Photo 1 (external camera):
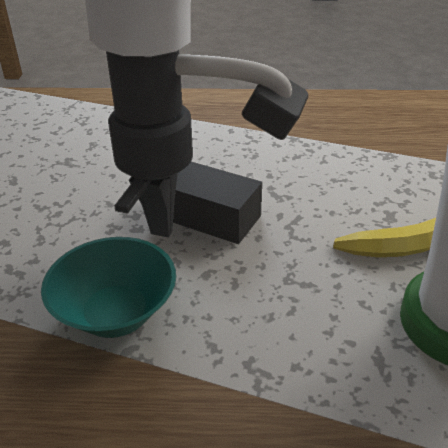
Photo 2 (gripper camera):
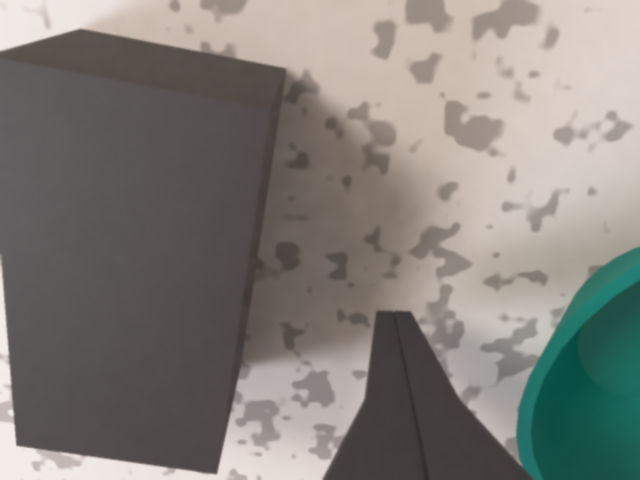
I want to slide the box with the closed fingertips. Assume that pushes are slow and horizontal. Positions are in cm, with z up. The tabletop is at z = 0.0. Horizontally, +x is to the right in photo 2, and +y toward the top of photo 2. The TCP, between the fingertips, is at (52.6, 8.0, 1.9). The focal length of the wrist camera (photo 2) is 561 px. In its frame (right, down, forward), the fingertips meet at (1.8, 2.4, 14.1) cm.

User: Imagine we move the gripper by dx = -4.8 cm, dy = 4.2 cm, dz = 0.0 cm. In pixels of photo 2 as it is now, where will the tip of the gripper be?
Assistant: (182, 177)

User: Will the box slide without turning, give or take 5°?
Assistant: No

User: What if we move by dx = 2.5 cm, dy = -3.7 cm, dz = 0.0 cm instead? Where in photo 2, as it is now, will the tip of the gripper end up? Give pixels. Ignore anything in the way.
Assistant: (473, 444)

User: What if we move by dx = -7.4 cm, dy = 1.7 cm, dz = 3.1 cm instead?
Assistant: (22, 357)

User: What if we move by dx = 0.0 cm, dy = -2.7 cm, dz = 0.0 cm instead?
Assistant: (385, 418)

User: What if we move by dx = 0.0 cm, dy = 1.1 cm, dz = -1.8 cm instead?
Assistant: (387, 262)

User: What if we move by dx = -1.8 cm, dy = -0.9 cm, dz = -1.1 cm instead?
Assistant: (320, 340)
